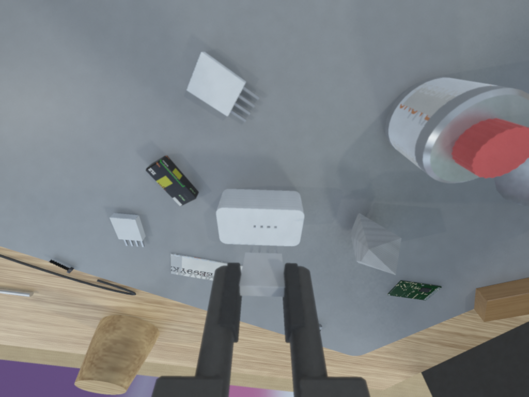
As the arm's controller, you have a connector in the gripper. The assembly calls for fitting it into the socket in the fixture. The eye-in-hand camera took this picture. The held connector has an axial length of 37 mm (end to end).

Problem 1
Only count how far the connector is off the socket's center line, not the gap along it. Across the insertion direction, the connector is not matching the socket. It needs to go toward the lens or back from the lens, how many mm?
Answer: Back from the lens, 4.0 mm.

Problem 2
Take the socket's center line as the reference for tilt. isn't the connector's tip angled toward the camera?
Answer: no

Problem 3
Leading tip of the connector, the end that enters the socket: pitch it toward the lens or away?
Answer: Toward the lens
